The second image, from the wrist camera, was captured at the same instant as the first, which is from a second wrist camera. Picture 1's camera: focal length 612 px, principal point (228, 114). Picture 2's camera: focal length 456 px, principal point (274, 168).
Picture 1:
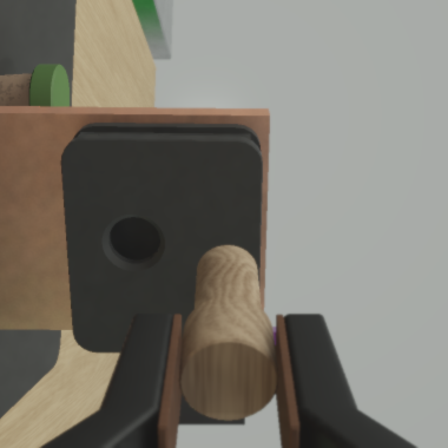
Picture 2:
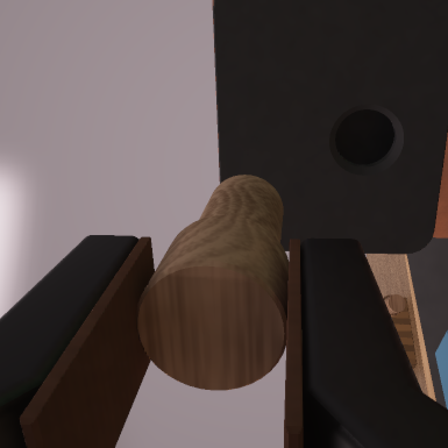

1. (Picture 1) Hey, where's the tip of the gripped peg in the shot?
(227, 272)
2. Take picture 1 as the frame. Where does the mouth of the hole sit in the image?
(133, 243)
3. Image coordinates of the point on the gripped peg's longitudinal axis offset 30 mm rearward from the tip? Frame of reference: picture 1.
(228, 350)
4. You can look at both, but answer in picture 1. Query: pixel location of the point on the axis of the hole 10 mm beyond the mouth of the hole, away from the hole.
(128, 259)
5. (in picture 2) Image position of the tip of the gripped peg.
(246, 210)
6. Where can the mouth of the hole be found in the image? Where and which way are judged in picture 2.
(366, 140)
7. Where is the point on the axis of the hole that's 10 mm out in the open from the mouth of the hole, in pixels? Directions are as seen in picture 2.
(372, 152)
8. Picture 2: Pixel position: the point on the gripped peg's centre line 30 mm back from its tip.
(222, 290)
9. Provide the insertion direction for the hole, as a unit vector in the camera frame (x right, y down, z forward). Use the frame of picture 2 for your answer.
[0.04, -0.34, 0.94]
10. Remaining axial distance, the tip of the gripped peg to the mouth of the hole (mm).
28.7 mm
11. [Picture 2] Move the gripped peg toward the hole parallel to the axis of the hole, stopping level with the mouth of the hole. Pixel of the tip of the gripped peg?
(257, 165)
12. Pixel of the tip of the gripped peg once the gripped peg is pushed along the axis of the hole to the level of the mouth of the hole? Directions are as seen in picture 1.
(227, 222)
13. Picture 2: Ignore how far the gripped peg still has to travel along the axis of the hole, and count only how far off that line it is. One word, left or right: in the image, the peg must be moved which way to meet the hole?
right
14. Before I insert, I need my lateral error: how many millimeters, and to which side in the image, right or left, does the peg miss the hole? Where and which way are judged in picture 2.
29.4 mm, left
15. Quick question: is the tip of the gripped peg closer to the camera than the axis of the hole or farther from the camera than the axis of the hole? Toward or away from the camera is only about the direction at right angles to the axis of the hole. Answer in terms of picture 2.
Farther
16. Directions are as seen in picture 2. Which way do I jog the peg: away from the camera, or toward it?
toward
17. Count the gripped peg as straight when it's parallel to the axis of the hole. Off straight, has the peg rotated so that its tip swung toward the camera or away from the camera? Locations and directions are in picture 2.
Away from the camera
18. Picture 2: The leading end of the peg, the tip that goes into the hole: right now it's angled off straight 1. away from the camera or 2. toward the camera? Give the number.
1
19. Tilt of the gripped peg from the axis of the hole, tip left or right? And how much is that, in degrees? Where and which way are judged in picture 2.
0 degrees
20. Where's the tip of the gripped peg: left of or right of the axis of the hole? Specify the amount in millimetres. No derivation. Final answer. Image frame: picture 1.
Right, 27.2 mm
